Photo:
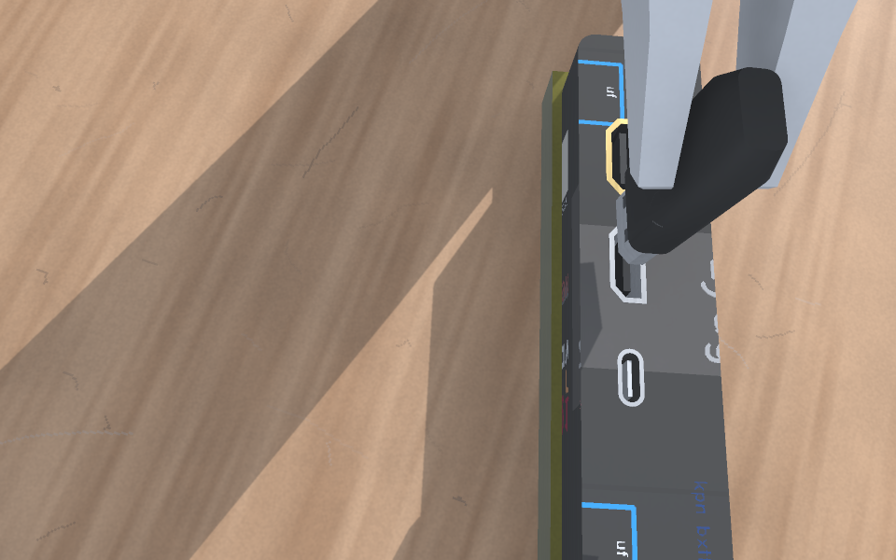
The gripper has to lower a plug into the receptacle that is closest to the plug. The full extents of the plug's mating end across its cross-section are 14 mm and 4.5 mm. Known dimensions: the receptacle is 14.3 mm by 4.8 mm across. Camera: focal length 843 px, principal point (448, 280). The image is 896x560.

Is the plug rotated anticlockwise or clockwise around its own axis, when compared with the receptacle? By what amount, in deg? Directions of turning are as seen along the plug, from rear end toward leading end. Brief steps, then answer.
Across its leading end, its midline runs from (626, 191) to (630, 264)
Matched to the receptacle, that would run from (628, 191) to (628, 264)
So it's rolled about 3° anticlockwise
Answer: anticlockwise, 3°
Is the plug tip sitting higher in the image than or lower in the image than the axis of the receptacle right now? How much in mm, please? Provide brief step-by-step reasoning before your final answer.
Leading end at (628, 227), receptacle at (627, 261)
Gap along the axis ≈ 7.4 mm
Pushed straight in, it lands at (617, 243)
Its miss has a component of 18.2 px toward the top of the picture
Scale that way ≈ 4.96 px/mm
Offset = 18.2 / 4.96 = 3.7 mm
Answer: higher, 3.7 mm
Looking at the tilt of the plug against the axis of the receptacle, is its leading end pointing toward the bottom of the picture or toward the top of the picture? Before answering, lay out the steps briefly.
Leading end at (628, 227)
30 mm back along its center line: (705, 159)
If it were straight, that would be at (683, 145)
The difference has a component of 12.2 px toward the bottom of the picture
At about 6.08 px/mm, that's 12.2 / 6.08 = 2.0 mm
Its rear end leans asin(2.0 / 30) = 4° that way, so its leading end points toward the top of the picture
Answer: up
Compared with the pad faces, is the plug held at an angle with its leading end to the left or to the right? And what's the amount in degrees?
left, 10°
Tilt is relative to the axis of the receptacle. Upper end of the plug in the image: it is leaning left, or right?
right
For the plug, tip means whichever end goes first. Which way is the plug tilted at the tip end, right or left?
Left
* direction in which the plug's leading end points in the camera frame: [-0.17, 0.27, 0.95]
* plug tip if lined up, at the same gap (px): (638, 246)
